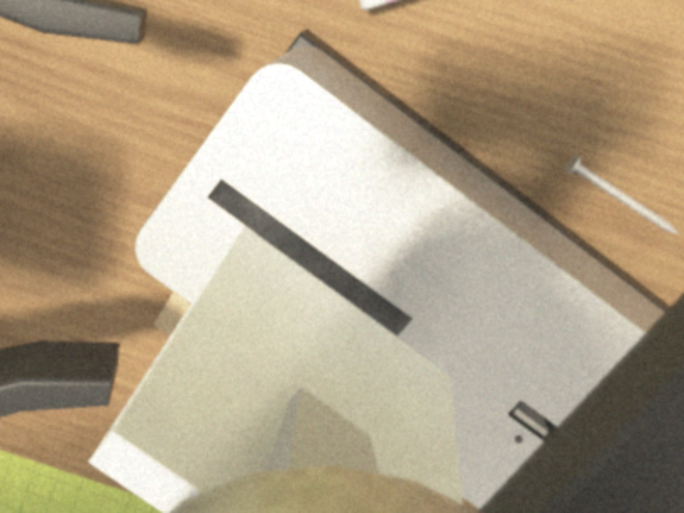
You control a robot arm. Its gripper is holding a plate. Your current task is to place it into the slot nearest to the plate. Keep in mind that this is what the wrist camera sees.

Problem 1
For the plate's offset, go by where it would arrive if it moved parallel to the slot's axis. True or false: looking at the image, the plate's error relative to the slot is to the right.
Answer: True
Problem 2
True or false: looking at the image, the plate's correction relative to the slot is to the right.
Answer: False
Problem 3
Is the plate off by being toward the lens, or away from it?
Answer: Away from the lens, 3.8 mm.
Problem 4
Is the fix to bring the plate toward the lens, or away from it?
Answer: Toward the lens, 3.8 mm.
